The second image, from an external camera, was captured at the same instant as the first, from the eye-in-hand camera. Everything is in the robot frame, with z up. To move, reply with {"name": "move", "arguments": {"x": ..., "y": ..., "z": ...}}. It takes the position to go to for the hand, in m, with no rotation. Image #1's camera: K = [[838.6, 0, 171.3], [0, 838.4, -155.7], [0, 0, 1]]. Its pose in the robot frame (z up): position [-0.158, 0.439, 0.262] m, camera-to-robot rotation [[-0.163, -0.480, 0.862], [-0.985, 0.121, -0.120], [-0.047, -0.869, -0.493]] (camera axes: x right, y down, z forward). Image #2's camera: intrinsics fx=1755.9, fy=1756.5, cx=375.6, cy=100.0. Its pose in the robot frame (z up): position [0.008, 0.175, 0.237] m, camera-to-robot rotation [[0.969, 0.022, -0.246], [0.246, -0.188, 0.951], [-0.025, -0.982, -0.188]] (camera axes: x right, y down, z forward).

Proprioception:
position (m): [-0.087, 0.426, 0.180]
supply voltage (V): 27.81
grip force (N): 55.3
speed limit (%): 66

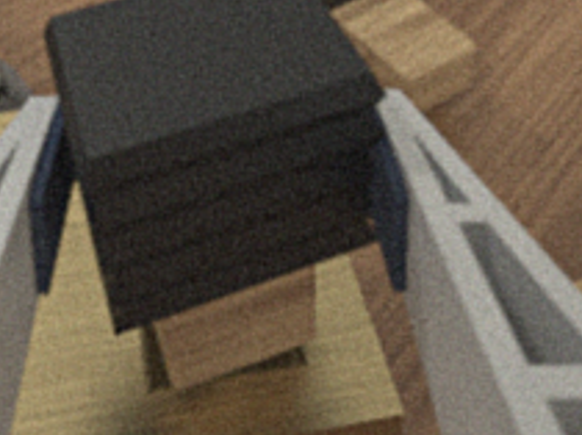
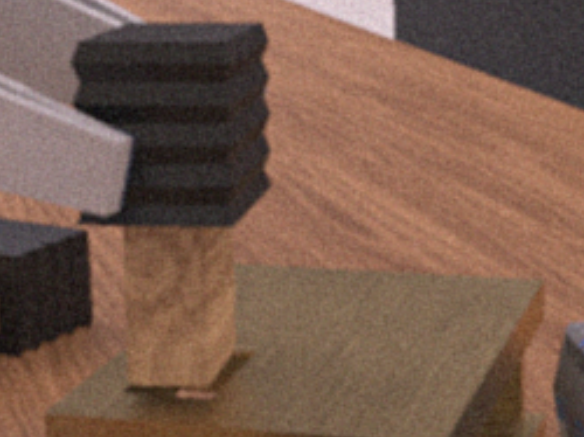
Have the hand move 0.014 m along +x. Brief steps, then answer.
Now at [-0.087, 0.426, 0.180]
Move by [0.014, 0.000, 0.000]
x: -0.087 + 0.014 = -0.073
y: 0.426 + 0.000 = 0.426
z: 0.180 + 0.000 = 0.180
So: {"name": "move", "arguments": {"x": -0.073, "y": 0.426, "z": 0.180}}
